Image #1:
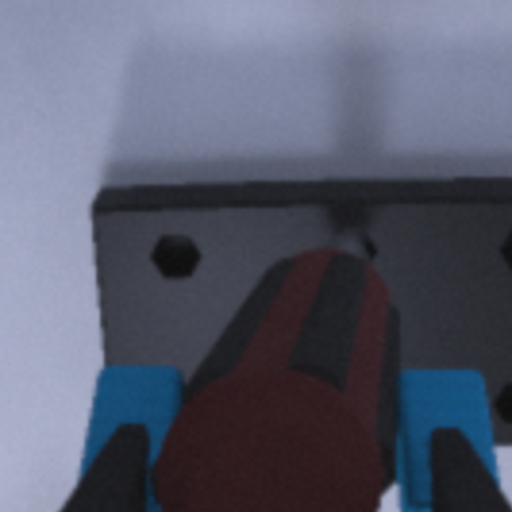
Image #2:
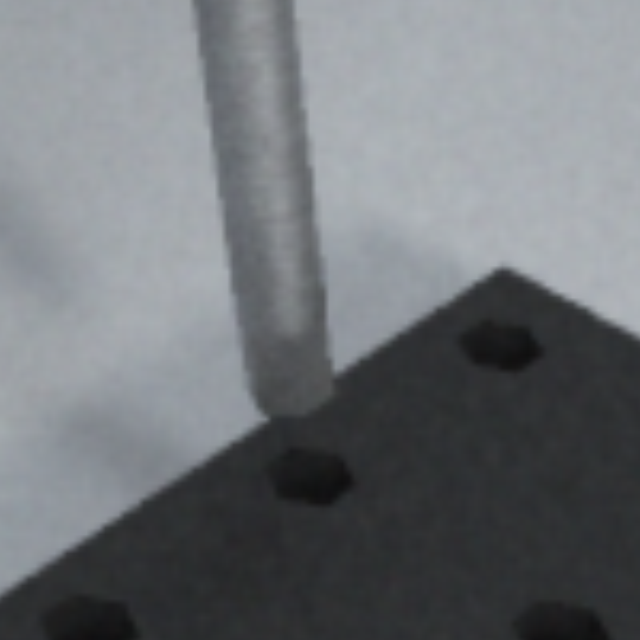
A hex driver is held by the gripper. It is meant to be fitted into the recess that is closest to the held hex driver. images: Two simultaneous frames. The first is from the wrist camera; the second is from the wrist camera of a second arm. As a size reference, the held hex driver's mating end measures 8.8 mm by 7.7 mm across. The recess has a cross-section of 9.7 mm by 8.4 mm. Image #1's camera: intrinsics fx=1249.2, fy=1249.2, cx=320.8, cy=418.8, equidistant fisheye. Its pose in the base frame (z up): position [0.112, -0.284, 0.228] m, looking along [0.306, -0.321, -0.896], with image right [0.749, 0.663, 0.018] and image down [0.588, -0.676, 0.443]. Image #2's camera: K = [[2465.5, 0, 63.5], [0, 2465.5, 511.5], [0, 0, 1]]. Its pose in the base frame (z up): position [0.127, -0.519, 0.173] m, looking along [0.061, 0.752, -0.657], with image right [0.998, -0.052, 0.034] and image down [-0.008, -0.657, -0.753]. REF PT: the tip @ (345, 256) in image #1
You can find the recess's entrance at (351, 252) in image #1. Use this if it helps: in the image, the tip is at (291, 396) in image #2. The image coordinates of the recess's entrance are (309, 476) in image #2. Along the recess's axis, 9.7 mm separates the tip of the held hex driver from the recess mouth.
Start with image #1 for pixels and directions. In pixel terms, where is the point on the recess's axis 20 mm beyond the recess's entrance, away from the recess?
(356, 290)
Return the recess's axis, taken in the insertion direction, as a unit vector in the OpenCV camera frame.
[-0.02, -0.44, 0.90]
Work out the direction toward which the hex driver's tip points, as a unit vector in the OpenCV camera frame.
[0.07, -0.27, 0.96]
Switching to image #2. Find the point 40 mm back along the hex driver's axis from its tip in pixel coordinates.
(246, 28)
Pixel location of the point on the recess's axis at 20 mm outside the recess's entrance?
(330, 316)
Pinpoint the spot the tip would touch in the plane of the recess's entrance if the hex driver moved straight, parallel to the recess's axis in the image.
(282, 471)
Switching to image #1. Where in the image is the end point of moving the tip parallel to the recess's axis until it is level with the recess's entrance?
(343, 239)
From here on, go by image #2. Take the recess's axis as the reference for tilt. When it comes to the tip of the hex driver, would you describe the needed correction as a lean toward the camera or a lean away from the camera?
Away
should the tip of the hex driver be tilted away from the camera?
yes
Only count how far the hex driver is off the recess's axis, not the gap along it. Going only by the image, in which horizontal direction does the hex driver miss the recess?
Leftward
